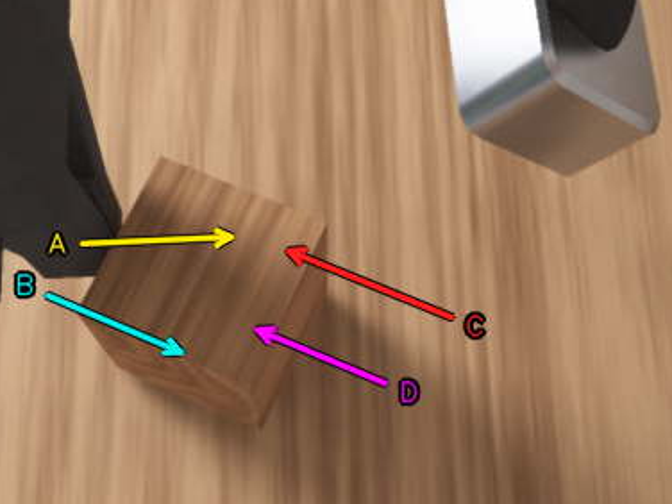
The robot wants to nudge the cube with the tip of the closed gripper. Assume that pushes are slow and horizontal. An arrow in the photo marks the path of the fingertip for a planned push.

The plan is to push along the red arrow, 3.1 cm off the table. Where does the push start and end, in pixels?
From (451, 317) to (289, 251)

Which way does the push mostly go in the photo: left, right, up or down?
left

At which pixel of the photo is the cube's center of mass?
(214, 301)

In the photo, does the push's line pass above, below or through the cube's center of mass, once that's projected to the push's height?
Above it

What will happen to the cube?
It slides, and turns counterclockwise by about 30° (seen from above).
